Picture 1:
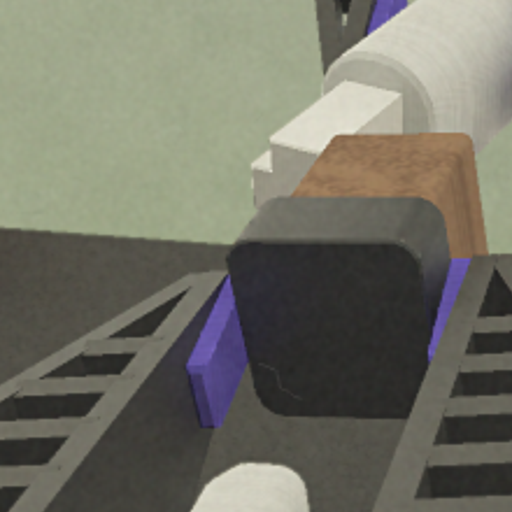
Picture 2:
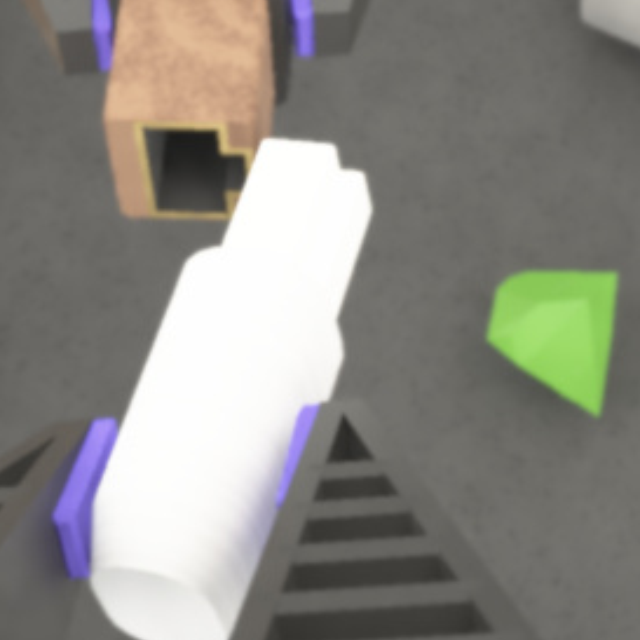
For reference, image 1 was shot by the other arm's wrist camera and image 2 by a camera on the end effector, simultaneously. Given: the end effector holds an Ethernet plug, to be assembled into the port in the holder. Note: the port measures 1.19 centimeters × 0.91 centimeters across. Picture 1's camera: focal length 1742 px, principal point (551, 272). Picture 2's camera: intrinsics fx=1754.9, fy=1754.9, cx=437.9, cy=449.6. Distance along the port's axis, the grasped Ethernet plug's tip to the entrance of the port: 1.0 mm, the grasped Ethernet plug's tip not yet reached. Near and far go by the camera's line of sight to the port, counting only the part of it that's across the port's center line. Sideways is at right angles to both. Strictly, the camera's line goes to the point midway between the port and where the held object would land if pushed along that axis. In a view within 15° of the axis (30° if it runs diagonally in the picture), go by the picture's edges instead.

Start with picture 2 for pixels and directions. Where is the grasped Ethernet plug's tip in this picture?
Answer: (310, 184)
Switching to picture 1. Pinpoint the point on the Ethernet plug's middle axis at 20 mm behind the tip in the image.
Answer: (398, 117)
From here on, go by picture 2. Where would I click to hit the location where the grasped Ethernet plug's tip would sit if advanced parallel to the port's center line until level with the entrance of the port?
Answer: (311, 176)
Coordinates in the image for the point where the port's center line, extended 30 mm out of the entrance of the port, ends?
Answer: (156, 442)
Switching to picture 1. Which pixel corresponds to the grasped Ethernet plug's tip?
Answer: (300, 200)
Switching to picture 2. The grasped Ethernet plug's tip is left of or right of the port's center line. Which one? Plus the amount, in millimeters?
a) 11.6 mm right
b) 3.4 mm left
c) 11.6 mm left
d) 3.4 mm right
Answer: a
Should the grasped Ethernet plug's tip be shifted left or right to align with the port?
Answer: left
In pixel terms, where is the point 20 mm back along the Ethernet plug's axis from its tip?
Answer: (249, 355)
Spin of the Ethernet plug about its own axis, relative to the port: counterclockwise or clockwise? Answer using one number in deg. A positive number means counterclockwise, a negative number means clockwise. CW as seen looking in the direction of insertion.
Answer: 8.6
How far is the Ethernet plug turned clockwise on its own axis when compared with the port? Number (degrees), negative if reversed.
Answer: -8.6
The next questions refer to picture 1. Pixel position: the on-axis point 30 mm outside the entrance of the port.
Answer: (485, 76)
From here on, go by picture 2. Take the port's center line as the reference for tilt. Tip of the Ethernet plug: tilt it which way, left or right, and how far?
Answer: 12.6° to the left
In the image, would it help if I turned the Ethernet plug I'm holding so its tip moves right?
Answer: No
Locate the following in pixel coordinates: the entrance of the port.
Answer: (186, 171)
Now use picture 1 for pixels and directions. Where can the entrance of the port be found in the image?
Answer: (411, 201)
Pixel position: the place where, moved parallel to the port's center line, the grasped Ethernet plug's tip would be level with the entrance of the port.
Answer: (296, 204)
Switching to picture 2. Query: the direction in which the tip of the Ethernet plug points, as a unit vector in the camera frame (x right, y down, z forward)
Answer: [0.23, -0.83, 0.51]
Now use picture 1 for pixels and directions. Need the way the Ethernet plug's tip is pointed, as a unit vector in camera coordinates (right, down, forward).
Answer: [-0.41, 0.47, -0.78]
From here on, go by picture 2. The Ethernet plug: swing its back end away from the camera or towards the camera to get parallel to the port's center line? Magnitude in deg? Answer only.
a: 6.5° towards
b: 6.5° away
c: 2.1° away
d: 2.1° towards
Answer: d
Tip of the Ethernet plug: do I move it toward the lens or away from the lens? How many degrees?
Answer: Away from the lens, 2.1°
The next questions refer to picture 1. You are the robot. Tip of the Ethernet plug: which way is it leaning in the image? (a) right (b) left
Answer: b
